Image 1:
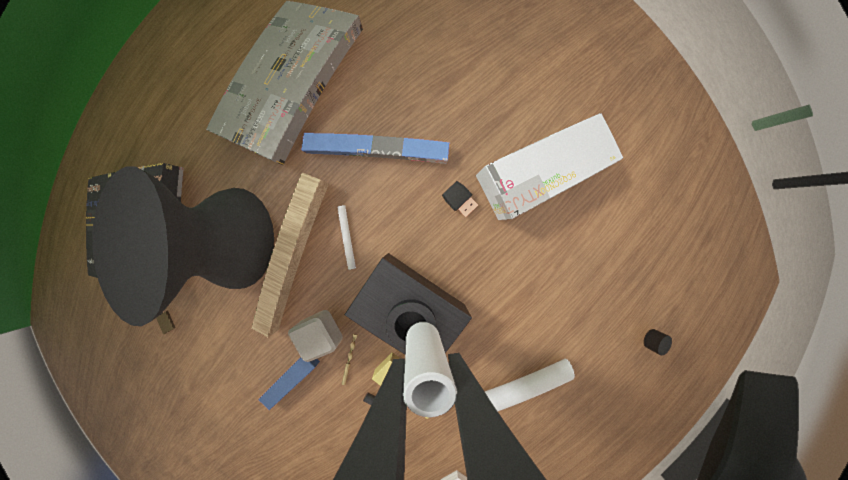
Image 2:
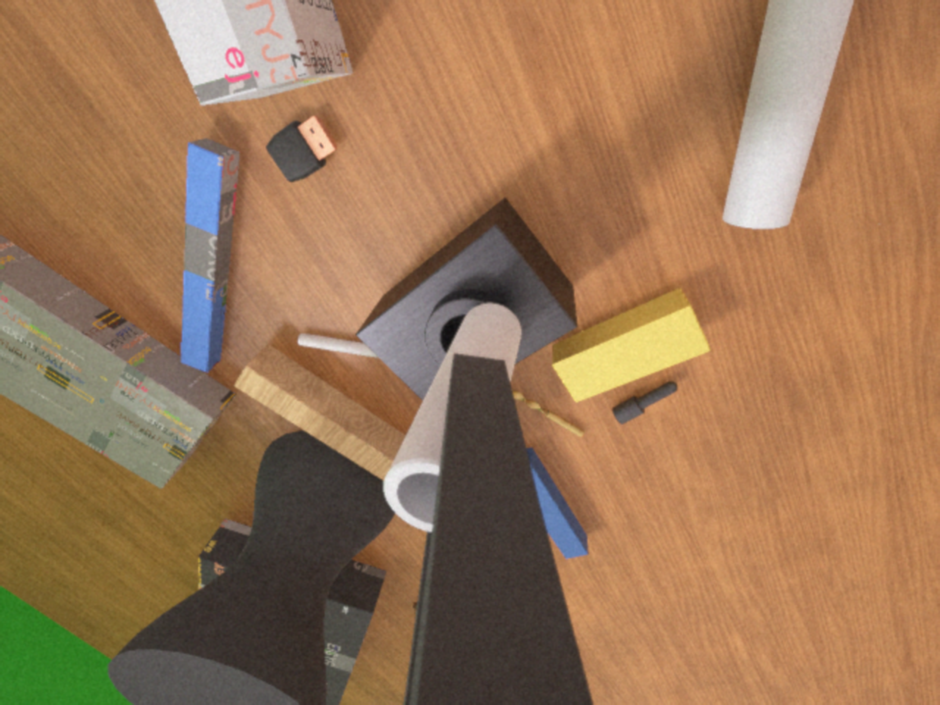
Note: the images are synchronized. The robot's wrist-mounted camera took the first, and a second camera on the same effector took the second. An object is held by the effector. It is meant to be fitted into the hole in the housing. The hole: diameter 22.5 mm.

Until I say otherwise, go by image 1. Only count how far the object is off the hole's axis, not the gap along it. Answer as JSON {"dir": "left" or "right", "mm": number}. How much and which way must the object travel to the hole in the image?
{"dir": "left", "mm": 8.5}
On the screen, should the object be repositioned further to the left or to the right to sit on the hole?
It should be repositioned further to the left.
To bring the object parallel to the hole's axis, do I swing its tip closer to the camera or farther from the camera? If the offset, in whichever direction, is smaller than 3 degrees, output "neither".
closer
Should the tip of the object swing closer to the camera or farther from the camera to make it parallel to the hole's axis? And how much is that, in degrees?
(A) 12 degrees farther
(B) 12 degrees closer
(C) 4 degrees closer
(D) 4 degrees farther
C
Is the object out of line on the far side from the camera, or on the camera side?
On the far side from the camera, 6.7 mm.
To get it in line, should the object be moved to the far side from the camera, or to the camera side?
To the camera side, 6.7 mm.
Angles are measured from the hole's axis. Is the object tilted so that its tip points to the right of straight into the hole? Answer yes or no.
no
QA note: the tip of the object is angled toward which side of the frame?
Left
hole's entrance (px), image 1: (410, 327)
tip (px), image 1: (423, 337)
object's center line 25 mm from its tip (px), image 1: (424, 350)
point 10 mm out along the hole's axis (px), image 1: (410, 332)
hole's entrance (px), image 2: (468, 340)
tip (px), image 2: (491, 331)
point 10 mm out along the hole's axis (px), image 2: (464, 354)
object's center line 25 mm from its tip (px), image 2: (479, 364)
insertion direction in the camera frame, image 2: [0.15, -0.52, 0.84]
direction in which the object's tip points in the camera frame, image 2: [0.20, -0.47, 0.86]
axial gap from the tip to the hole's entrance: 2.0 mm
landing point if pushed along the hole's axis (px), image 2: (492, 328)
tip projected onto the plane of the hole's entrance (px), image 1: (423, 336)
